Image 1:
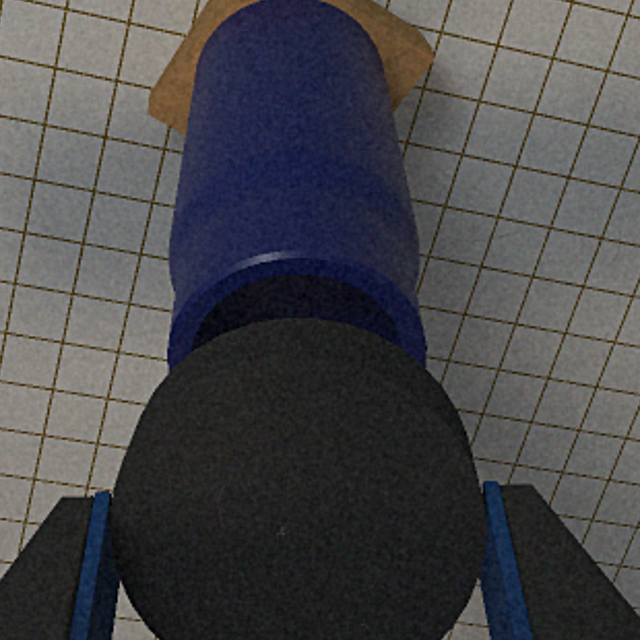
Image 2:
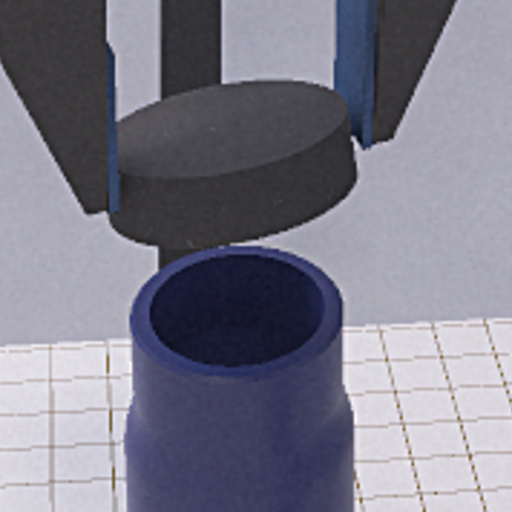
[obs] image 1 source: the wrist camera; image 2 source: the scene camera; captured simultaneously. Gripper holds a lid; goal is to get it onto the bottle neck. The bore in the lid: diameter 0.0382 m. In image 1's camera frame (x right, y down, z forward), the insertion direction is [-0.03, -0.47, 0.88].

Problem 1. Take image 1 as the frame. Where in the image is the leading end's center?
(300, 480)
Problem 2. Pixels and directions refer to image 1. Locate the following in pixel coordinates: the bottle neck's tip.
(297, 363)
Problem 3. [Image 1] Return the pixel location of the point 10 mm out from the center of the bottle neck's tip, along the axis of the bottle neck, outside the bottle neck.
(298, 410)
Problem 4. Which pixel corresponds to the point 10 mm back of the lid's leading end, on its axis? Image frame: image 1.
(297, 522)
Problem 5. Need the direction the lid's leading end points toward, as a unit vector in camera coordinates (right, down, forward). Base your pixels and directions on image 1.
[0.03, -0.21, 0.98]
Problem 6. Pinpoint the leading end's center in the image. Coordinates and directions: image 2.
(233, 194)
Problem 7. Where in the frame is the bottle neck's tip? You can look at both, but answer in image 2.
(237, 308)
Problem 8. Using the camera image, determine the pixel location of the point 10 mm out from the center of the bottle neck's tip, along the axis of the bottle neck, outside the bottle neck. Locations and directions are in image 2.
(236, 261)
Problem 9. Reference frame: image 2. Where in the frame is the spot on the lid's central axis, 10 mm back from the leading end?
(224, 139)
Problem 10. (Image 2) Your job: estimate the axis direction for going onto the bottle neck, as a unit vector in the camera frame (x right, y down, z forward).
[-0.04, 0.89, 0.45]
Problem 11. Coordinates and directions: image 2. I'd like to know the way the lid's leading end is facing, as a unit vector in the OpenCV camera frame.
[0.13, 0.96, 0.24]
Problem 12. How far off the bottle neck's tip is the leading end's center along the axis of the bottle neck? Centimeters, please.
2.4 cm
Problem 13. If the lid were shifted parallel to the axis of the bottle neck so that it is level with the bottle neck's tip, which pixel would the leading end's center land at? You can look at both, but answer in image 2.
(236, 306)
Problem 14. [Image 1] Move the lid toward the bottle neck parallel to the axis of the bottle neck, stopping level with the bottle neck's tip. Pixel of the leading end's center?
(297, 360)
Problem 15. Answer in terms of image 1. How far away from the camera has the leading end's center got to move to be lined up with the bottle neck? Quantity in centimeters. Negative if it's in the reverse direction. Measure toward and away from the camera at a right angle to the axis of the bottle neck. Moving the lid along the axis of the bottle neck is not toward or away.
0.1
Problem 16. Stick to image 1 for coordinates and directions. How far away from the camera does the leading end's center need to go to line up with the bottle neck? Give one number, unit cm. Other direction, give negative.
0.1
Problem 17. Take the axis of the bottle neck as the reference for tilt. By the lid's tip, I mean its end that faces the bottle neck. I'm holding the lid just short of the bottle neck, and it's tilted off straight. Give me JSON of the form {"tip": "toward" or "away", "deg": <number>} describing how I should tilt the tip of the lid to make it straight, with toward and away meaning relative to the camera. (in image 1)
{"tip": "toward", "deg": 15.9}
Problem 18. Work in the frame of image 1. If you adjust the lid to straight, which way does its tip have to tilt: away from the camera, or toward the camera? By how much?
Toward the camera, 15.9 degrees
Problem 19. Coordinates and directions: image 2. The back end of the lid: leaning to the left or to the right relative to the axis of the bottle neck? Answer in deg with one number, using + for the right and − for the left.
-7.8
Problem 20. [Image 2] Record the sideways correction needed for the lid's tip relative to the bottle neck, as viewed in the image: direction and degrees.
Left, 7.8°
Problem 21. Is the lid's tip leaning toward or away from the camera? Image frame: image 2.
It's leaning toward the camera.
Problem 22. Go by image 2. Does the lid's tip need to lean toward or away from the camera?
It needs to lean away from the camera.
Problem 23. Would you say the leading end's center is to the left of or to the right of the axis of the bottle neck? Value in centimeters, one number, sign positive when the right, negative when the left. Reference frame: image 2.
0.0
